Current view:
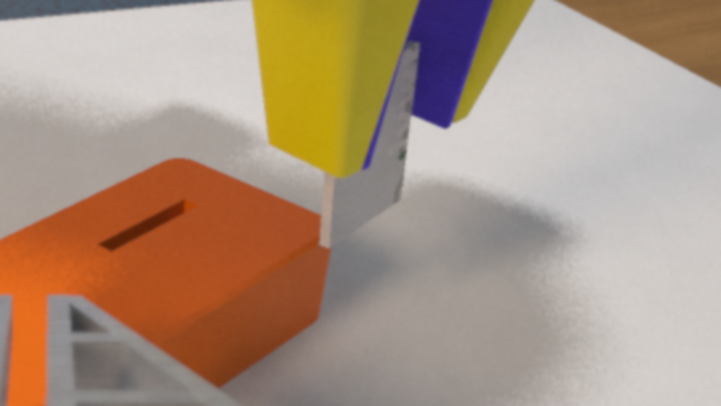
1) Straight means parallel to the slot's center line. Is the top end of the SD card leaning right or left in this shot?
Left.

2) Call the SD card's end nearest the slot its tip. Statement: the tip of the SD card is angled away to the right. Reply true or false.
true

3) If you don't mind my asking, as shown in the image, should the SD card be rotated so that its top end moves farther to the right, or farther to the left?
Its top end should move 5° farther to the right.

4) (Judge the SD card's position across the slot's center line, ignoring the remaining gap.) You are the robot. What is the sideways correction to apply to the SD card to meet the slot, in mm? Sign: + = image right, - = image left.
-40 mm
